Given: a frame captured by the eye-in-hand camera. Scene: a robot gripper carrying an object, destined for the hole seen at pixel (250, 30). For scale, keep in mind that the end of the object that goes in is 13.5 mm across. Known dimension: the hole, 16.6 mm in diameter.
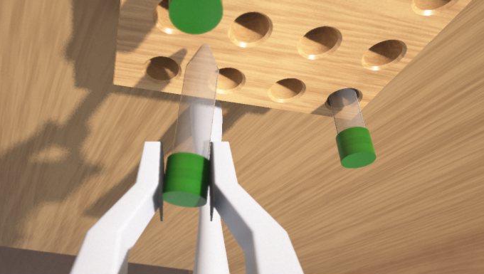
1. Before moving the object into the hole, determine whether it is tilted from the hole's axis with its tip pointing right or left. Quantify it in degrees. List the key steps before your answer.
Tip at (205, 46)
50 mm back along its center line: (190, 154)
If it were straight, that would be at (208, 148)
The difference has a component of 20.1 px left
At about 2.78 px/mm, that's 20.1 / 2.78 = 7.2 mm
Its rear end leans asin(7.2 / 50) = 8° that way, so its tip points right
=> right, 8°

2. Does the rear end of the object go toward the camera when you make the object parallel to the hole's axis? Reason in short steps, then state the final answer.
Tip at (205, 46)
50 mm back along its center line: (190, 154)
If it were straight, that would be at (208, 148)
The difference has a component of 6.1 px away from the camera
At about 1.48 px/mm, that's 6.1 / 1.48 = 4.1 mm
Its rear end leans asin(4.1 / 50) = 5° that way, so its tip points toward the camera
=> yes

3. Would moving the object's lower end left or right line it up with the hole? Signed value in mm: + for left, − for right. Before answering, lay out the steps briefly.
Tip at (205, 46), hole at (250, 30)
Gap along the axis ≈ 11.1 mm
Pushed straight in, it lands at (204, 27)
Its miss has a component of 45.0 px left
Scale that way ≈ 2.35 px/mm
Offset = 45.0 / 2.35 = 19.1 mm
=> -19.1

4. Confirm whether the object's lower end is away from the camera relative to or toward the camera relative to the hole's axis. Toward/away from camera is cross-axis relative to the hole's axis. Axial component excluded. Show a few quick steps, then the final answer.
Tip at (205, 46), hole at (250, 30)
Gap along the axis ≈ 11.1 mm
Pushed straight in, it lands at (204, 27)
Its miss has a component of 8.1 px toward the camera
Scale that way ≈ 1.85 px/mm
Offset = 8.1 / 1.85 = 4.4 mm
=> toward

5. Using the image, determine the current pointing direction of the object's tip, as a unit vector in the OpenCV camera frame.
[0.13, -0.91, 0.38]

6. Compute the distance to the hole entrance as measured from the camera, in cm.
18.0 cm

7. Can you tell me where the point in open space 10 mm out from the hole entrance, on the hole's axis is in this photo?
(252, 47)

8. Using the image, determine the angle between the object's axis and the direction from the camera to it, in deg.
49°

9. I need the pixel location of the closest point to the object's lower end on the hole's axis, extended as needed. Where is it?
(252, 49)
